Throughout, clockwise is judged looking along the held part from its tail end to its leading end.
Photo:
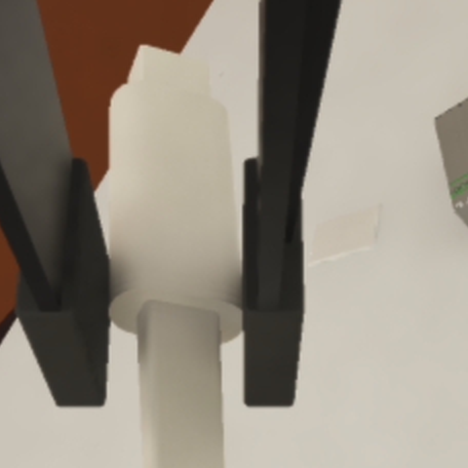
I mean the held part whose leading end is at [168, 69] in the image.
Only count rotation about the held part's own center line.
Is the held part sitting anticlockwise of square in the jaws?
No
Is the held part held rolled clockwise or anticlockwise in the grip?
Clockwise
